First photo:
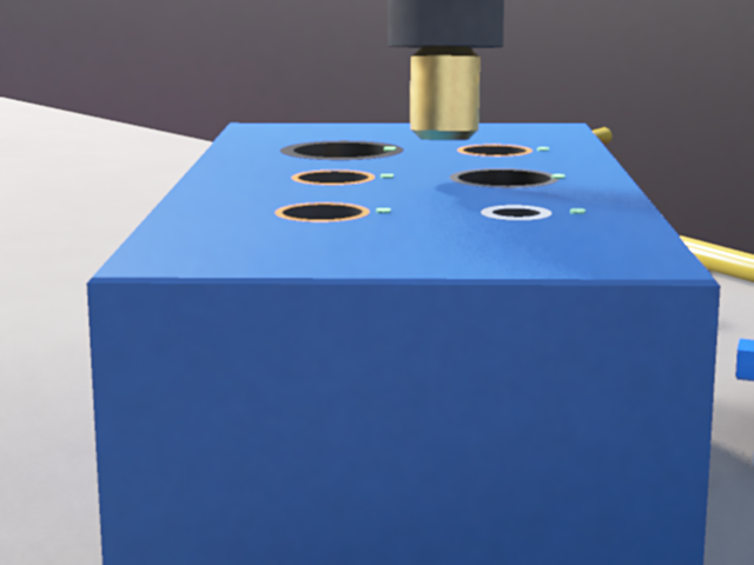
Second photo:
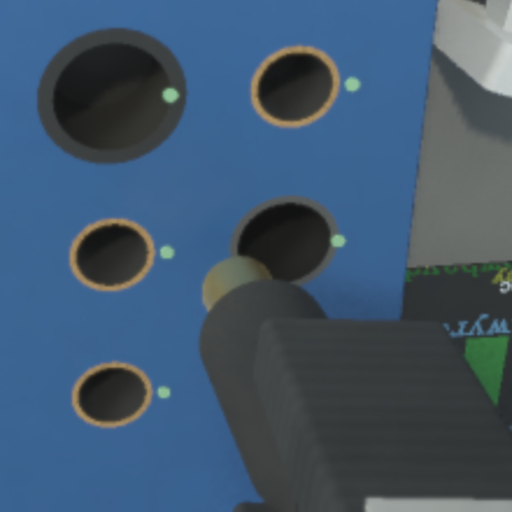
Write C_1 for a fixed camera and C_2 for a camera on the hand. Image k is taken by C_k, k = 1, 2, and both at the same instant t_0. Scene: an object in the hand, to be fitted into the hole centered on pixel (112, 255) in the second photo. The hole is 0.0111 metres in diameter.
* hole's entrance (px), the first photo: (333, 177)
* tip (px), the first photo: (444, 139)
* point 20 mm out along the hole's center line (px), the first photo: (331, 47)
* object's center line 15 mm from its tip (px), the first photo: (445, 39)
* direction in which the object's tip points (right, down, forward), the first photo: [-0.01, 0.99, 0.13]
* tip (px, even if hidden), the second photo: (234, 283)
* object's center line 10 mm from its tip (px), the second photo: (254, 321)
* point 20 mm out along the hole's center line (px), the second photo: (135, 346)
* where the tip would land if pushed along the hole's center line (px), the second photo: (223, 258)
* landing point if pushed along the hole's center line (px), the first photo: (444, 179)

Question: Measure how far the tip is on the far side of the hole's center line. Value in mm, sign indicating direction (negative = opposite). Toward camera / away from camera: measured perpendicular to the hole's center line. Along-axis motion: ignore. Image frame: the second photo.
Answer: 6.7

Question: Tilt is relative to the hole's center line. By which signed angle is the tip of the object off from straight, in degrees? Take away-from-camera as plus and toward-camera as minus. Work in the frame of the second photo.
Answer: +6.6°

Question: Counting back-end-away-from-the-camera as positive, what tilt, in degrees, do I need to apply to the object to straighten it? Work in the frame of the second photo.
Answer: 6.6 degrees
